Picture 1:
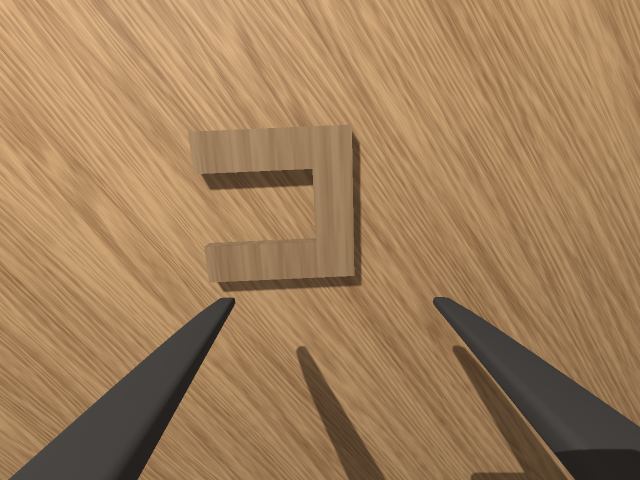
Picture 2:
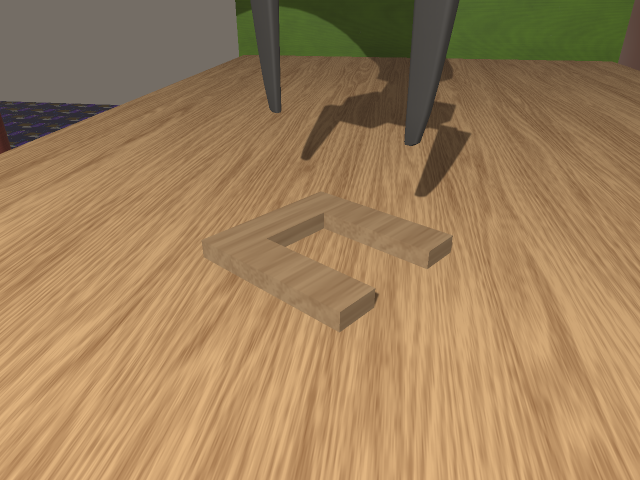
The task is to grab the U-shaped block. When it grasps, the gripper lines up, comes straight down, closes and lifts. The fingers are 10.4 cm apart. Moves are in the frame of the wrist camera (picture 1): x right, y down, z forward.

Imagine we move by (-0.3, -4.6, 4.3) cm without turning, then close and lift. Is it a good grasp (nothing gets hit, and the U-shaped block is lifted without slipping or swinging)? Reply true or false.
true
